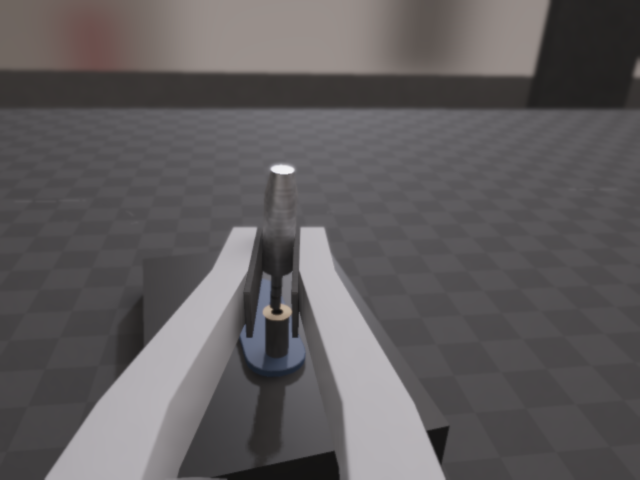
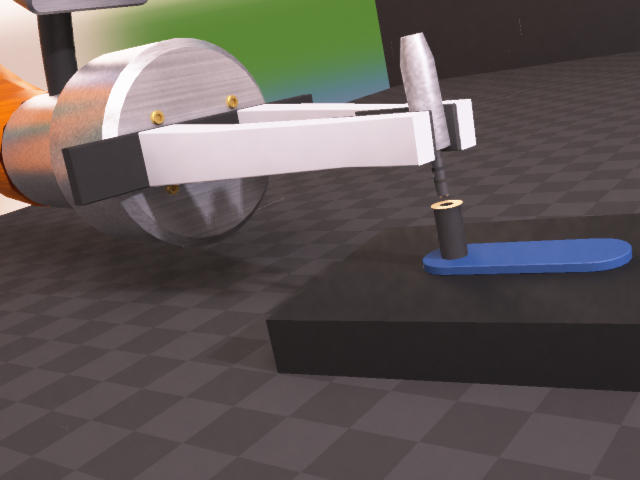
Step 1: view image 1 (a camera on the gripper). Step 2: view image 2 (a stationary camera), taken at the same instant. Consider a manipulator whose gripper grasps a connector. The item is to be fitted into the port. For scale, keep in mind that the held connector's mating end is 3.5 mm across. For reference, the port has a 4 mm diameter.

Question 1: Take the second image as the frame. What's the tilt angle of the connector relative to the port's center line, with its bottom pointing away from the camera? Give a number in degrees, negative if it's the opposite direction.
1
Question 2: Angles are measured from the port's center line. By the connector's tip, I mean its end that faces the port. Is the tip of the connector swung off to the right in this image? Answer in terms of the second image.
Yes.
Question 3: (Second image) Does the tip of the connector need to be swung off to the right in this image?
No.
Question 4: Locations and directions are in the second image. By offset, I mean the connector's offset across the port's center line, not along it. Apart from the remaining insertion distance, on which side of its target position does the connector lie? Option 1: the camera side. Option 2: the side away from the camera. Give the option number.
2
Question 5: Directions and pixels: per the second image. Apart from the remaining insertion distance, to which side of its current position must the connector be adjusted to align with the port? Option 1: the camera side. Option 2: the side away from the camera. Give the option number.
1
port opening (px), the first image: (277,311)
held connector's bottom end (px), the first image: (275,307)
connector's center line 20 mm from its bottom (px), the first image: (278,250)
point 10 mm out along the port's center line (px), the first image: (277,284)
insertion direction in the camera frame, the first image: [-0.03, 0.89, 0.45]
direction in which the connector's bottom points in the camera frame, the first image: [-0.07, 0.88, 0.46]
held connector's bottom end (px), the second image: (443,196)
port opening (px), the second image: (446,204)
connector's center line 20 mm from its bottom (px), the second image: (429,126)
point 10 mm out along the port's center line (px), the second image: (441,169)
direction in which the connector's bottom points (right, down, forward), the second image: [0.23, 0.94, 0.27]
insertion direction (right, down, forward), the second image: [0.19, 0.95, 0.25]
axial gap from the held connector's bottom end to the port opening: 0.0022 m
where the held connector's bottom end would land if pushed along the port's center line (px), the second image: (444,203)
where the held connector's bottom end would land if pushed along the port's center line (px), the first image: (275,313)
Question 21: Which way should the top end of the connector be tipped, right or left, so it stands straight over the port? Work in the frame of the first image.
It should be tipped left.
